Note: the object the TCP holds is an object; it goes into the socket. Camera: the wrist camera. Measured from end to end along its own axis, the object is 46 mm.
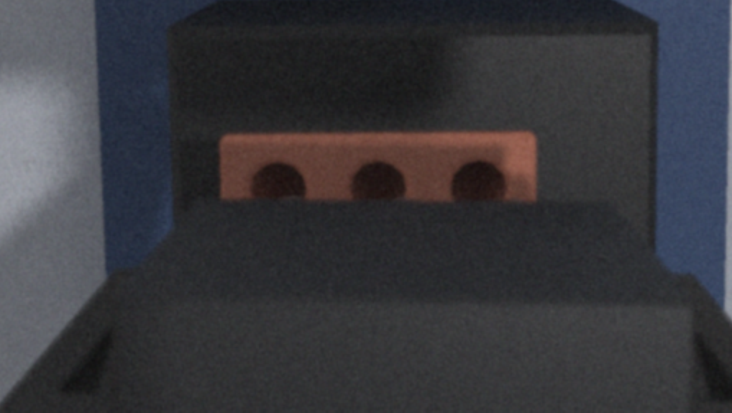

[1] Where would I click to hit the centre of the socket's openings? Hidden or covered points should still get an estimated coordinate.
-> (378, 190)
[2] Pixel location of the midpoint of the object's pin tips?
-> (404, 218)
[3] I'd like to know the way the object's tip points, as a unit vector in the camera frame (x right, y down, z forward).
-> [0.01, -0.03, 1.00]
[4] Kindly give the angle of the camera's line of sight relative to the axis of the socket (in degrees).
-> 17°
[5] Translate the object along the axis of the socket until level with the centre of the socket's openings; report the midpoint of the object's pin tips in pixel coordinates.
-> (404, 190)
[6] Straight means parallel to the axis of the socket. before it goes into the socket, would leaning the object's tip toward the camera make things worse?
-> no
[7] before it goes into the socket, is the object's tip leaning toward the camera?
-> no
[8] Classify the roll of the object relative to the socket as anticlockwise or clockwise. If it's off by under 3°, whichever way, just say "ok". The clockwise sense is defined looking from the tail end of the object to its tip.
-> ok
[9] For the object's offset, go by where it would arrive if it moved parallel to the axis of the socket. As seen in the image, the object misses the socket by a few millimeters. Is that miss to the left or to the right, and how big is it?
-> To the right, 3.1 mm
